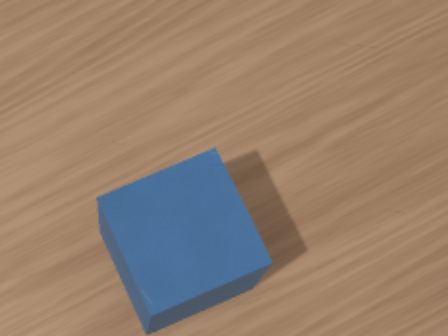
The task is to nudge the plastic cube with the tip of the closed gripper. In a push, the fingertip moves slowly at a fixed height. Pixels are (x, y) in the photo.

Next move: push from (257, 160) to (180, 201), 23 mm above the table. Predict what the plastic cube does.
It slides, and turns counterclockwise by about 30° (seen from above).
